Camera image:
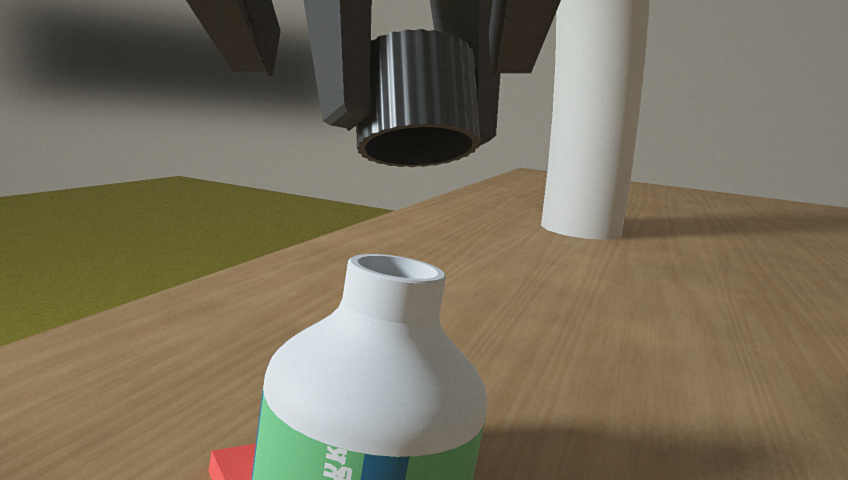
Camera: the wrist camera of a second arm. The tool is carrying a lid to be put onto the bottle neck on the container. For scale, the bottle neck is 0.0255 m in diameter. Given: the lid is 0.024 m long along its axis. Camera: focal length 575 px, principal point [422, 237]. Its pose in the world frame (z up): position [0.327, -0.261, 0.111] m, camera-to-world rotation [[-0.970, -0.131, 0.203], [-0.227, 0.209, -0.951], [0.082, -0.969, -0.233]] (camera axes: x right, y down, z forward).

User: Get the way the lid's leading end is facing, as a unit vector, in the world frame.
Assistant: [-0.22, 0.38, -0.90]
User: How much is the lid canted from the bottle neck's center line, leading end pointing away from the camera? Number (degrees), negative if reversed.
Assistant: -22
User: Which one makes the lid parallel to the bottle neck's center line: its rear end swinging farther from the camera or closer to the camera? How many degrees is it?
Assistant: closer, 22°
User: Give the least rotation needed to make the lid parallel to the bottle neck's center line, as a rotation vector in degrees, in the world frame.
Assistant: [-18, -17, -3]
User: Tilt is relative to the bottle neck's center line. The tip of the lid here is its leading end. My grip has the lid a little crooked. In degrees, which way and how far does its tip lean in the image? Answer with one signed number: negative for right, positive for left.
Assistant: -12°
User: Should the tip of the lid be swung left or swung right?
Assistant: It should be swung left.
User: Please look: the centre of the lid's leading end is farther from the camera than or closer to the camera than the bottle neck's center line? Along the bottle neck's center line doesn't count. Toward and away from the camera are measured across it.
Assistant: farther
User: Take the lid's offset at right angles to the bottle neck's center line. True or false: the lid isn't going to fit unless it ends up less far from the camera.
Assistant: True
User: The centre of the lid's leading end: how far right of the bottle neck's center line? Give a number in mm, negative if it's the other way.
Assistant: 0.3
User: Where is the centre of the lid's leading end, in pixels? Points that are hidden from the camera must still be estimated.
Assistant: [418, 147]
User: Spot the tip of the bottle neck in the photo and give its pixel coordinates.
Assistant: [397, 266]
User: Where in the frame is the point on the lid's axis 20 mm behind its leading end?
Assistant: [414, 74]
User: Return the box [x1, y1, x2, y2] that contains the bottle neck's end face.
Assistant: [350, 254, 444, 280]
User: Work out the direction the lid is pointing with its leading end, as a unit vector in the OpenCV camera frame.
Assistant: [0.05, 0.98, -0.20]
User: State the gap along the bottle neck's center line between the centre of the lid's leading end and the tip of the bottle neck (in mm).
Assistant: 30.7 mm
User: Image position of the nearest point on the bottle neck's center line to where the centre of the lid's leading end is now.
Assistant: [417, 147]
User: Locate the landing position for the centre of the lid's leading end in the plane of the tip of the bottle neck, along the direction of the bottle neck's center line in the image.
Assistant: [399, 264]
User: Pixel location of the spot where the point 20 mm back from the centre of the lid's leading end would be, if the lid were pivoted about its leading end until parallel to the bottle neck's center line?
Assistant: [432, 66]
